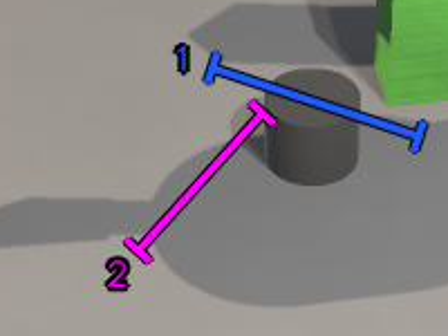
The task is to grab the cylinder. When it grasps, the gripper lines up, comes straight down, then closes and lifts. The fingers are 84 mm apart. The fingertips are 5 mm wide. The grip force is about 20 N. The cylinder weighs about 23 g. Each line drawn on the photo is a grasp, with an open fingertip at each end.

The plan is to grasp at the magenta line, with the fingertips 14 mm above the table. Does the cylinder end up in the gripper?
No.
